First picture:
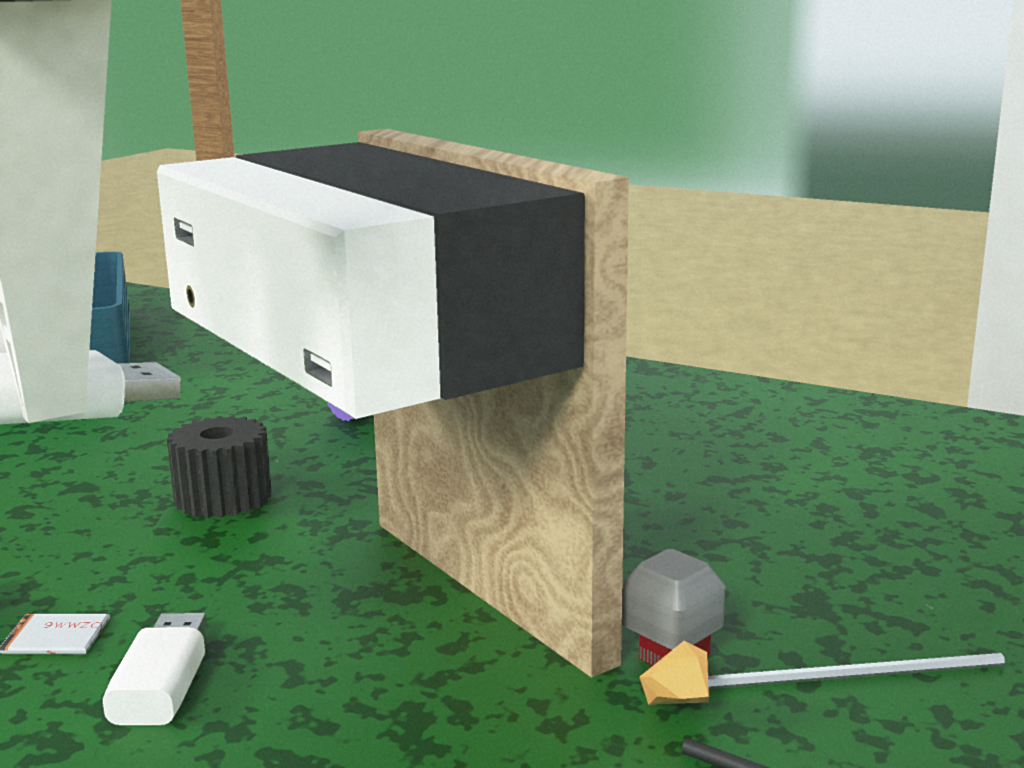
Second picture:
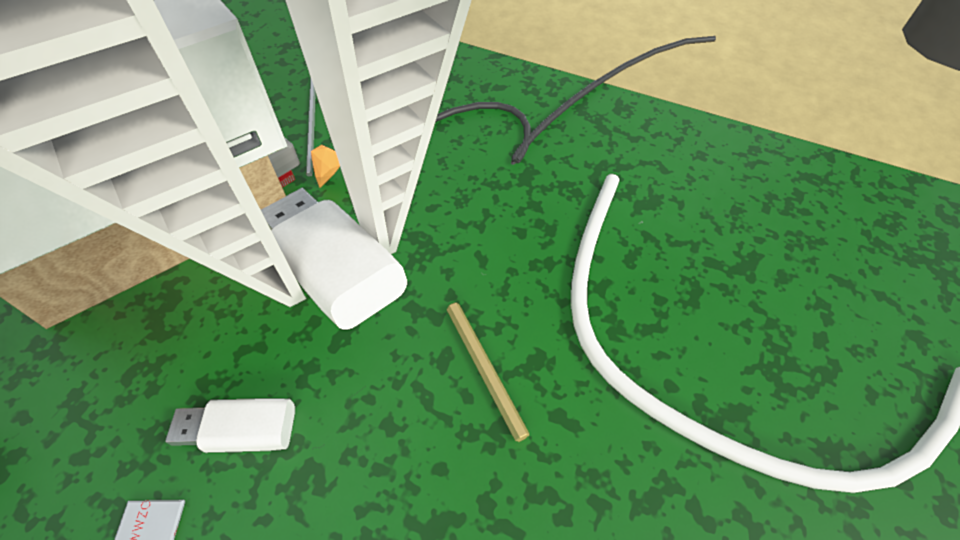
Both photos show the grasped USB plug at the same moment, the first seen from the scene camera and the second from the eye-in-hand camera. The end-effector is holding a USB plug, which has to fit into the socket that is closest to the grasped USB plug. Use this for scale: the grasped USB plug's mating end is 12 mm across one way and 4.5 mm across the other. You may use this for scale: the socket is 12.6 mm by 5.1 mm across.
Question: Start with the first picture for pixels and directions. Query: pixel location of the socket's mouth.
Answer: (317,367)

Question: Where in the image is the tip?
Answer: (168,380)

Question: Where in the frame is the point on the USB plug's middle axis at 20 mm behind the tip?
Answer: (66,385)

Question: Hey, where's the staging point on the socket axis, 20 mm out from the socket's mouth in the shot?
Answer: (228,386)

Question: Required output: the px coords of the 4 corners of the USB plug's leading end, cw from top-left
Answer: (156,361), (181,376), (180,399), (155,383)

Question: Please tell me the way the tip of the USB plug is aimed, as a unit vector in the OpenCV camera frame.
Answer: [0.78, -0.05, 0.63]

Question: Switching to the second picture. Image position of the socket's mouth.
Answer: (236,147)

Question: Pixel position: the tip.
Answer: (283,206)

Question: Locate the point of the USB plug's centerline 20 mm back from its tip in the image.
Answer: (321,245)

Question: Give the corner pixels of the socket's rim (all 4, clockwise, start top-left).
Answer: (210,149), (255,130), (261,144), (218,163)

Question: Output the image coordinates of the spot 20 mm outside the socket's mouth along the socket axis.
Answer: (266,188)

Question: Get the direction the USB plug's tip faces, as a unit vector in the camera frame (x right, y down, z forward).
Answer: [-0.64, -0.51, 0.57]

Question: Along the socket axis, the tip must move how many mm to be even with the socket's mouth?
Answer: 32.3 mm

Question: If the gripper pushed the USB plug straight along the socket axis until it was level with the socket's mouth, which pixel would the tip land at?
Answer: (232,135)

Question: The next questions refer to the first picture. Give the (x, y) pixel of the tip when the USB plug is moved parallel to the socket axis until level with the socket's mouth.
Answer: (317,350)

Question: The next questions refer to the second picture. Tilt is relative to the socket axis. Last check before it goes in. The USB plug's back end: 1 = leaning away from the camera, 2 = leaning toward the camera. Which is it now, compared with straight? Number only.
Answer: 2

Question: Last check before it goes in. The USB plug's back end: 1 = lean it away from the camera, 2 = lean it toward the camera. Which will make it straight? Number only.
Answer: 1

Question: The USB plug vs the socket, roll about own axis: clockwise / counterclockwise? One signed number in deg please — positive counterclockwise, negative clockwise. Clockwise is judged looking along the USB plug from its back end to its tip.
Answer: 0.0

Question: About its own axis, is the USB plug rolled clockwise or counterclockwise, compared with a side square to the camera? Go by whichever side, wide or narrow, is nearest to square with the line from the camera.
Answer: Clockwise

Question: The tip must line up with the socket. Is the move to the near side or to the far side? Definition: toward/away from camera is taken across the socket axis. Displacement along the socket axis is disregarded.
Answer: Far side

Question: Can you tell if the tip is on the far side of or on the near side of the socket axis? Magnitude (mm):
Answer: 3.8 mm to the near side

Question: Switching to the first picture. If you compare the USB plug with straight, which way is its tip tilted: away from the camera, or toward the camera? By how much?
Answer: Away from the camera, 6.4 degrees

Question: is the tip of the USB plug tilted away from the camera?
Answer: yes

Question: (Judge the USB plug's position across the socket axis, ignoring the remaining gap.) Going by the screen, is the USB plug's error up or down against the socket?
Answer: The error is up on the screen.
